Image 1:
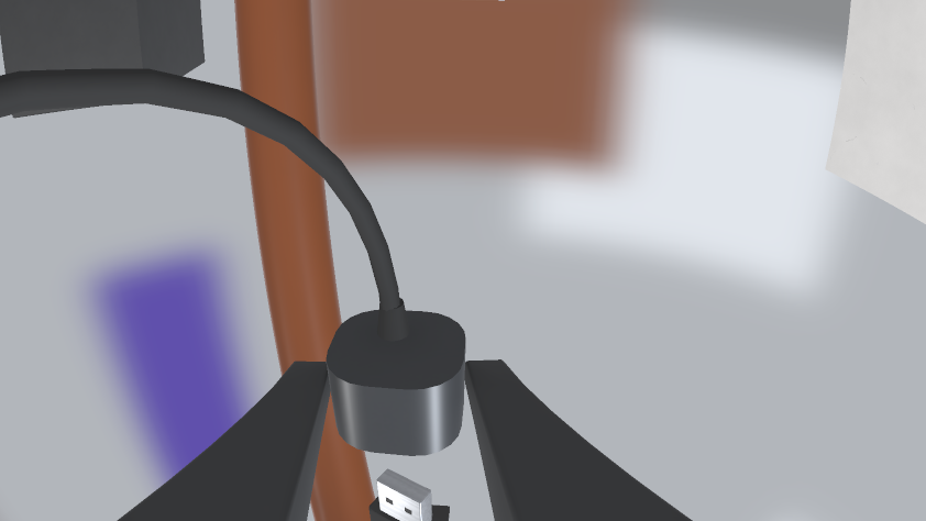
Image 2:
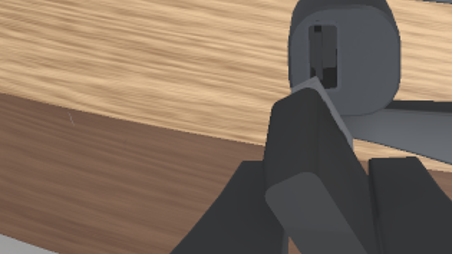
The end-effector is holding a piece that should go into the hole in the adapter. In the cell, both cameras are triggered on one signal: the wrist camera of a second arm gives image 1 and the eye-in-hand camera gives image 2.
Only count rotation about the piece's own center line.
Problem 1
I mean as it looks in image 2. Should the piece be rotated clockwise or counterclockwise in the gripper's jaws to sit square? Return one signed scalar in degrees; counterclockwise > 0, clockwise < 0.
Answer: -27
